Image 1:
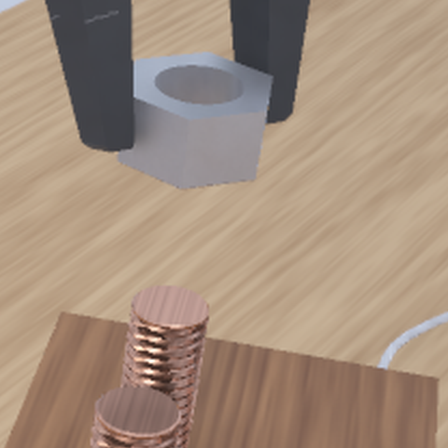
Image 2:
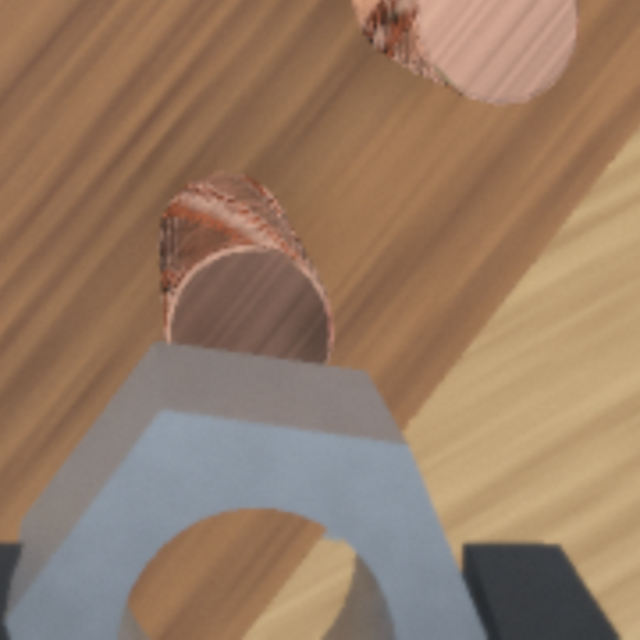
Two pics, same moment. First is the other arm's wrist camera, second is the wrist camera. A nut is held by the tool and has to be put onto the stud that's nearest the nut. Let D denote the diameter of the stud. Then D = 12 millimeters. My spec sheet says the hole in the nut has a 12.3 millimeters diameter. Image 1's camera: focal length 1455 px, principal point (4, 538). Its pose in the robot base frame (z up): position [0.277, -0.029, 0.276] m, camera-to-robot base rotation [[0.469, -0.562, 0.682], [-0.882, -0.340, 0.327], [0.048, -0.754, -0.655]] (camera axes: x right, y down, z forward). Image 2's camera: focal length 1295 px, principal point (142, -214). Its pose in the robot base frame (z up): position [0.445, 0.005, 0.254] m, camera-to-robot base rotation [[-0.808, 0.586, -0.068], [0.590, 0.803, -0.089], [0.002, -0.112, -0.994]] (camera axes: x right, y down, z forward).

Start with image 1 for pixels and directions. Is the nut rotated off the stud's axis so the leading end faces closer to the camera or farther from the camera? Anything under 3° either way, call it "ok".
ok
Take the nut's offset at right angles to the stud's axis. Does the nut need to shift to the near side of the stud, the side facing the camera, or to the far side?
near
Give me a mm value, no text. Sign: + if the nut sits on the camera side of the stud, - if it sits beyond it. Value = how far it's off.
-4.9
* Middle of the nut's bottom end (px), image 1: (190, 153)
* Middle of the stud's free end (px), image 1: (170, 304)
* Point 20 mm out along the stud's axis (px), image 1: (188, 180)
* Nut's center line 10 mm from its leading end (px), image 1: (199, 85)
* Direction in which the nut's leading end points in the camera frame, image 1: [-0.04, 0.75, 0.66]
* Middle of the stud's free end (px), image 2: (250, 333)
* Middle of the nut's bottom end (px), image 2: (235, 547)
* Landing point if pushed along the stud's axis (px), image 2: (212, 397)
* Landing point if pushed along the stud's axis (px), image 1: (171, 287)
